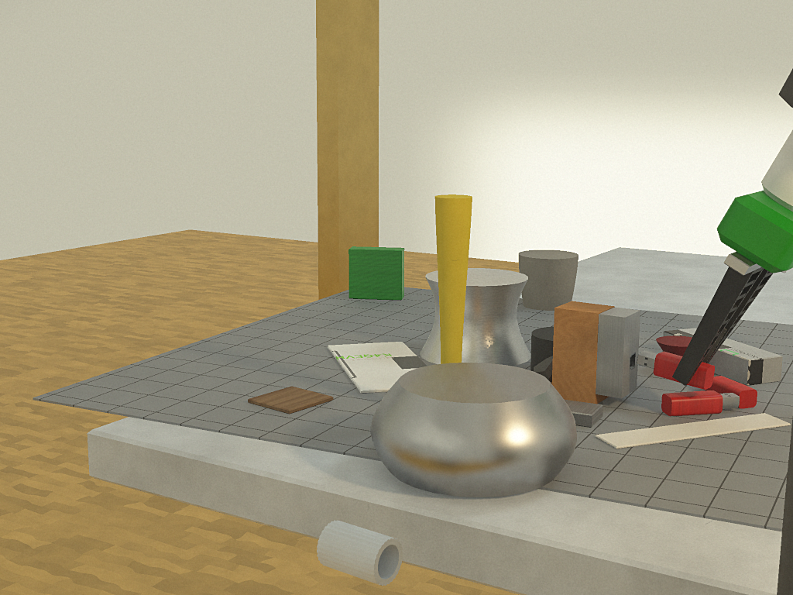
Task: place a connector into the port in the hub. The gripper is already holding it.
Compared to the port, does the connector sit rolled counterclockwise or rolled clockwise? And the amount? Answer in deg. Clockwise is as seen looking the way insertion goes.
Unclear from this view: probably between 22.0° clockwise and 13.0° counterclockwise. I'd look again from closer, or from another side.
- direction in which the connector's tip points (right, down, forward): [-0.75, -0.22, 0.62]
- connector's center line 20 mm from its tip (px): (671, 366)

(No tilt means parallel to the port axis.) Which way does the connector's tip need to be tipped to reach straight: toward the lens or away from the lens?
Toward the lens, by 5.7°.

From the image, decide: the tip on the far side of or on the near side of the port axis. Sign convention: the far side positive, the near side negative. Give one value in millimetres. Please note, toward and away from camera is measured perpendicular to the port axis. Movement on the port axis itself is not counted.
+0.2
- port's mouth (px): (632, 361)
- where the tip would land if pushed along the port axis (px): (633, 356)

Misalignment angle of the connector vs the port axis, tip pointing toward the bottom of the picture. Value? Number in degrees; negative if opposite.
-6.9

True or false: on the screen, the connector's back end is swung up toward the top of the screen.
False
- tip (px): (640, 358)
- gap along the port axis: 4.4 mm
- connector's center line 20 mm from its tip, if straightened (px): (673, 362)
